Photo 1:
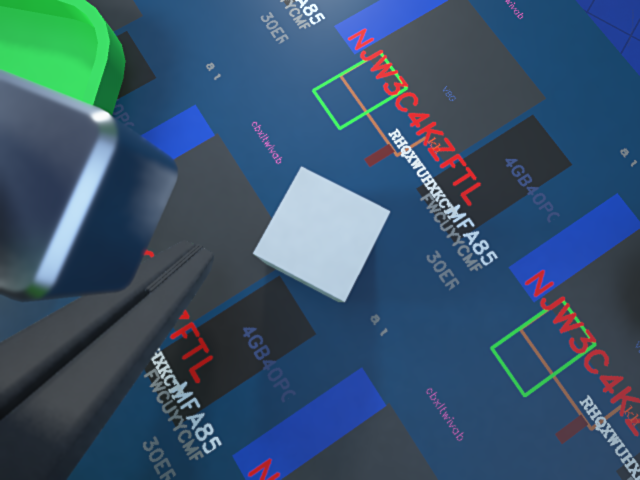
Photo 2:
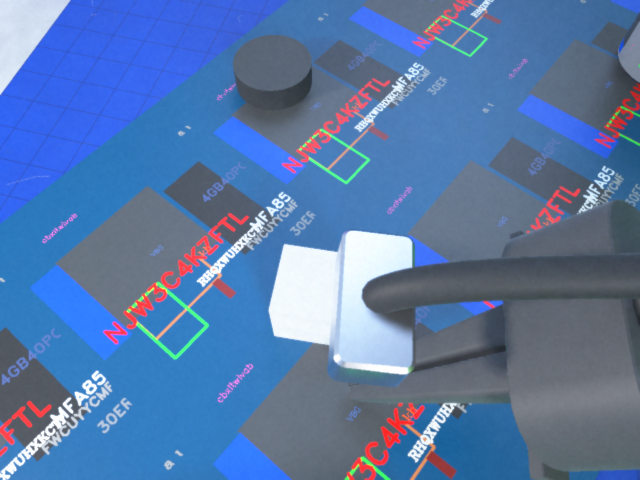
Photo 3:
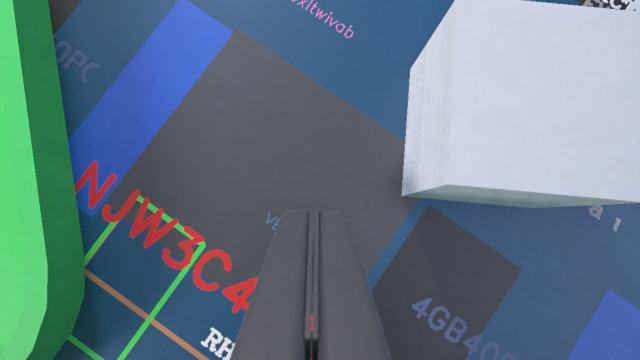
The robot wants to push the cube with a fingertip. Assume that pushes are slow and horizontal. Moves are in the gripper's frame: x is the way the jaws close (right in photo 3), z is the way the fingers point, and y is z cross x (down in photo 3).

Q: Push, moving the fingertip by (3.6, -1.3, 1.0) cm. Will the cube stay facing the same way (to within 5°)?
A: No.

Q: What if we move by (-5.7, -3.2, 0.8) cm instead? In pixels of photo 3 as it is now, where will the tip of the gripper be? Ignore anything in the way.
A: (81, 94)

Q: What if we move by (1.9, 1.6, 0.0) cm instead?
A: (378, 268)
